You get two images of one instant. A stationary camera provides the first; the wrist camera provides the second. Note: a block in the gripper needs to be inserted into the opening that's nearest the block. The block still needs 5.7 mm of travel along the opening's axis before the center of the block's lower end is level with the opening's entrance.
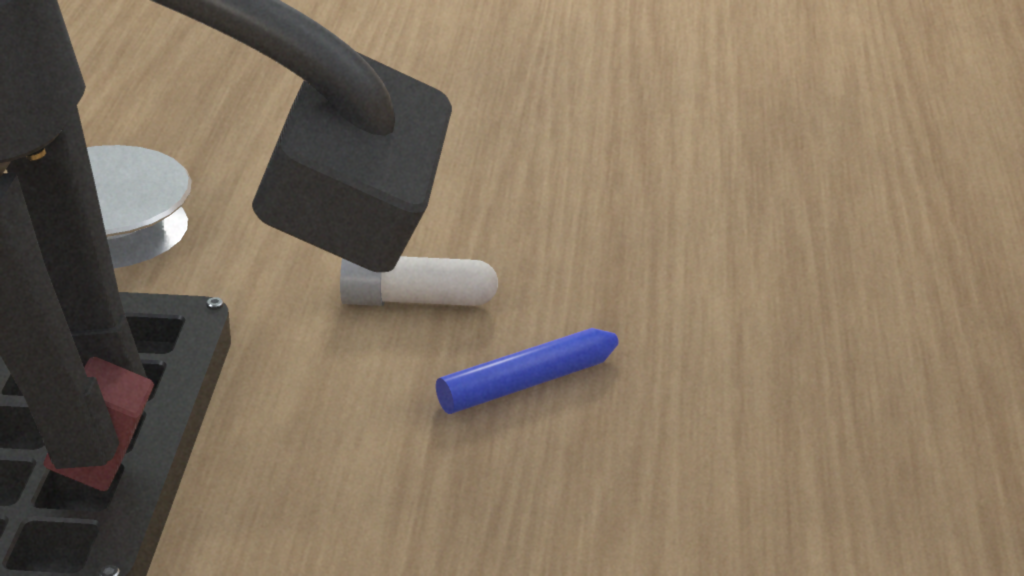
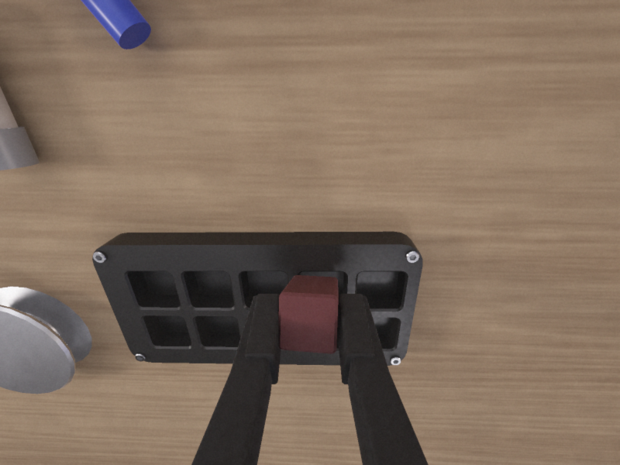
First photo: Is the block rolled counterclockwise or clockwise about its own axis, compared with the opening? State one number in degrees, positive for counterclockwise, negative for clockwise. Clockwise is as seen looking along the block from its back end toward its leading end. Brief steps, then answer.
Across its leading end, its midline runs from (54, 450) to (111, 474)
Matched to the opening, that would run from (54, 451) to (112, 473)
So it's rolled about 1° clockwise
=> -1

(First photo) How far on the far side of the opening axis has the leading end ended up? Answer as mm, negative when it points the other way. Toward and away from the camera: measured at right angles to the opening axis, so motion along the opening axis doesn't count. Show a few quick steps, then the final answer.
The first photo: leading end at (83, 462), opening at (78, 484)
The second photo: leading end at (314, 297), opening at (322, 291)
Let g be the gap along the axis, d the offset away from the first photo's camera, and s the offset to the right in the first photo
s ≈ 2.3 mm
In the first photo it looks 6.2 mm out along the axis: 0.79 g + 0.61 d = 6.2
In the second photo it looks -3.4 mm across the axis (right is positive): -0.94 d - 0.34 s = -3.4
Solving: g = 5.7 mm, d = 2.8 mm
=> 2.8

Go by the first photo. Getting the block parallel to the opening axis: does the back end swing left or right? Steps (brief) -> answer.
Leading end at (83, 462)
30 mm back along its center line: (114, 385)
If it were straight, that would be at (71, 379)
The difference has a component of 42.2 px right
At about 3.57 px/mm, that's 42.2 / 3.57 = 11.8 mm
Its back end leans asin(11.8 / 30) = 23° that way, so its leading end points left
=> Left
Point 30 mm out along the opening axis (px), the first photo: (66, 402)
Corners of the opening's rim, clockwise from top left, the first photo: (52, 460), (123, 464), (104, 510), (31, 505)
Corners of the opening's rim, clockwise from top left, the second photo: (298, 272), (346, 272), (344, 309), (300, 309)
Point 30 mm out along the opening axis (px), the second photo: (323, 344)
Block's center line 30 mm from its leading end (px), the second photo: (307, 323)
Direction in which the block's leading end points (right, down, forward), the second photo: [0.10, -0.03, 0.99]
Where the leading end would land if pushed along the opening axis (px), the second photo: (315, 289)
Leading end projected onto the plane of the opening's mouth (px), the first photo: (85, 477)
